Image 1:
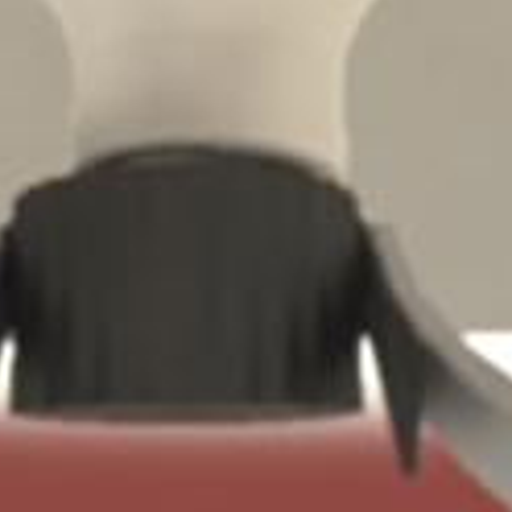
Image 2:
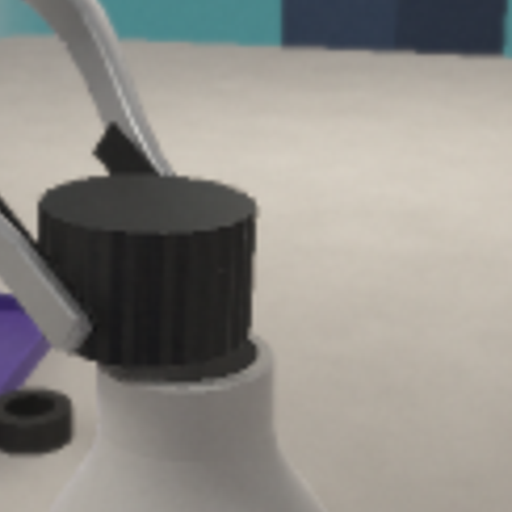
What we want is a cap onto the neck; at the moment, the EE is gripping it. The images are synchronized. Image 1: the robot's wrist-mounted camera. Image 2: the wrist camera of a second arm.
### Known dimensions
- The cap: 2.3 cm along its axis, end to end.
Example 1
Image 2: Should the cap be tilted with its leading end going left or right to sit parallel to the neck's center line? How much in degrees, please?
3 degrees right

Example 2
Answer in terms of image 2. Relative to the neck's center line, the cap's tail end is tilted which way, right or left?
Right

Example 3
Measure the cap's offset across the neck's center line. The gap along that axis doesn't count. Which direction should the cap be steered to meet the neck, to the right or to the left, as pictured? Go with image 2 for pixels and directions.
It should be steered to the right.

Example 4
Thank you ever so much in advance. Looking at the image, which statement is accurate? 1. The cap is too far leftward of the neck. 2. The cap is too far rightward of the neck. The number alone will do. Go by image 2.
1

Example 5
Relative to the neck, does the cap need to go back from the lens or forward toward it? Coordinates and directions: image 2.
Forward toward the lens, 3 mm.

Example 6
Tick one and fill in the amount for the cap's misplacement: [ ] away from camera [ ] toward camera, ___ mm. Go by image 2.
Away from camera, 3 mm
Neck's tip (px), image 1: (207, 187)
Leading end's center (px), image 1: (185, 206)
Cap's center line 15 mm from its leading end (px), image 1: (186, 341)
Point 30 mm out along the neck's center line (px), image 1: (205, 444)
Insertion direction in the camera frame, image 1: [0.01, -0.96, 0.30]
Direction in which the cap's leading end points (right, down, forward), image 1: [-0.01, -0.97, 0.25]
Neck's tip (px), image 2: (184, 351)
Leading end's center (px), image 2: (144, 324)
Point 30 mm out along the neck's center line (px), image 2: (182, 189)
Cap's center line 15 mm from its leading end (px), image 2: (146, 245)
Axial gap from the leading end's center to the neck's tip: 4 mm
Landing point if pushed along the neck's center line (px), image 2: (144, 346)
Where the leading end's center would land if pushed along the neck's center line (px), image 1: (186, 168)

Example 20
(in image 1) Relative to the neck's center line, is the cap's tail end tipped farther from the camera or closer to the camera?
Farther

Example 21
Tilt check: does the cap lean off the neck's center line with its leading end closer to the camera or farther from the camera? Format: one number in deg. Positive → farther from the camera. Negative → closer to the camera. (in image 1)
-3
